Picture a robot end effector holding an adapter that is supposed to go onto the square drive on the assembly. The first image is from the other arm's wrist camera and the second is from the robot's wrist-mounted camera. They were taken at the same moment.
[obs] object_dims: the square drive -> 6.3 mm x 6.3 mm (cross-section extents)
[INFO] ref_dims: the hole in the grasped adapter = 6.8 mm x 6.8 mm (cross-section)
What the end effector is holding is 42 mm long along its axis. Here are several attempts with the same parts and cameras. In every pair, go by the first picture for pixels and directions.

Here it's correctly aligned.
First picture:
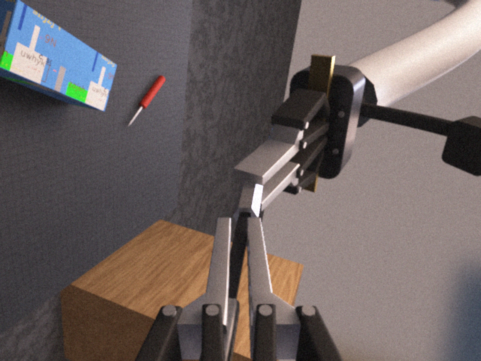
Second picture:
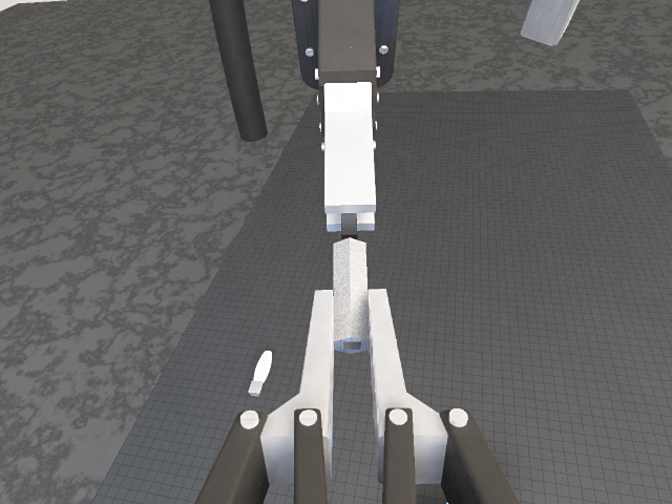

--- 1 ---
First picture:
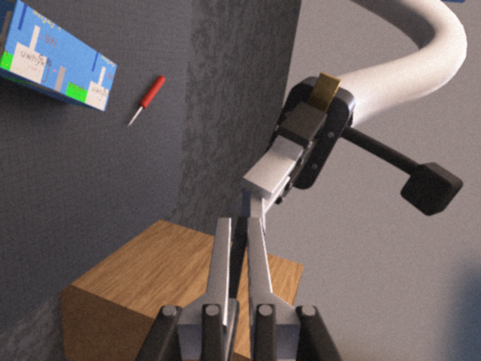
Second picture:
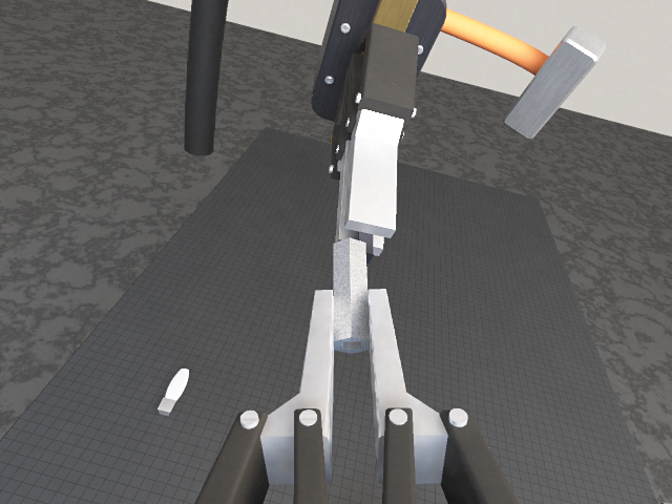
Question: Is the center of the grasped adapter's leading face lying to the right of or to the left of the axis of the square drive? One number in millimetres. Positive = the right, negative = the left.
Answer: 6.0
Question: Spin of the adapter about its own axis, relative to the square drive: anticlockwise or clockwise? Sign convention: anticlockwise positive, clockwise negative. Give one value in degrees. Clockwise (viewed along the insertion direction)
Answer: 17
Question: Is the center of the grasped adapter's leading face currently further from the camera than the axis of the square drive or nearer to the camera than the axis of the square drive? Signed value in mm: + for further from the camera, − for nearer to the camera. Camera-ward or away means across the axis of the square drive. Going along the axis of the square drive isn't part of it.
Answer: 7.0
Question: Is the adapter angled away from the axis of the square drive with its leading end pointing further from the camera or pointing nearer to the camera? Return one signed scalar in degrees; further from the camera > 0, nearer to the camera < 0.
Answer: 3
